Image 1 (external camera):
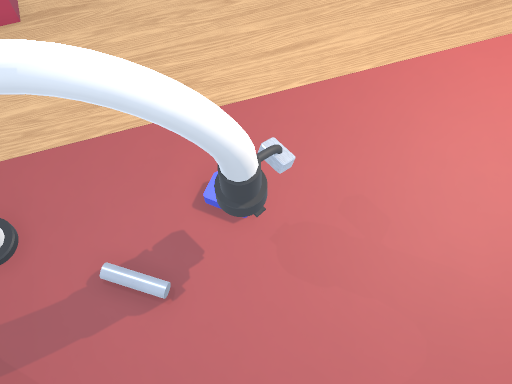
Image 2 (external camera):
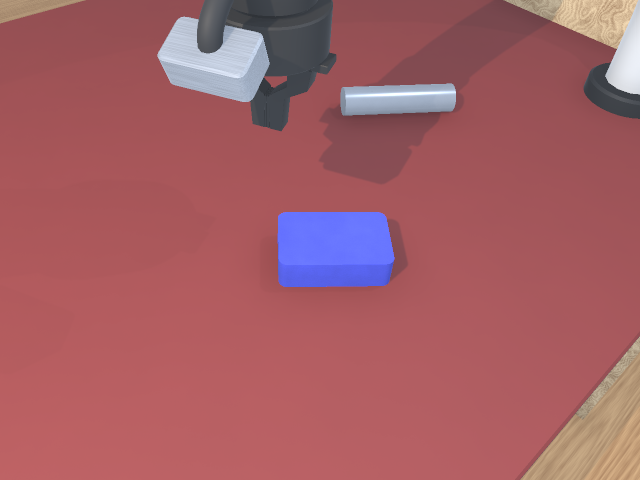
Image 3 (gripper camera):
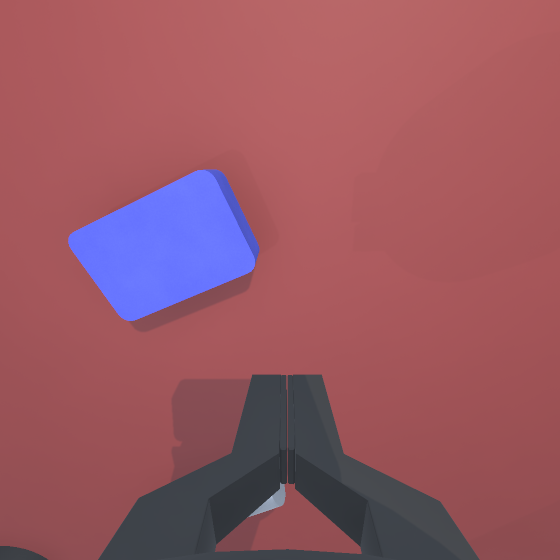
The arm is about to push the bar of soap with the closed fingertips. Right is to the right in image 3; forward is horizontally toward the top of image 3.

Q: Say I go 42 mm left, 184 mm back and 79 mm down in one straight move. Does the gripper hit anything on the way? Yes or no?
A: Yes
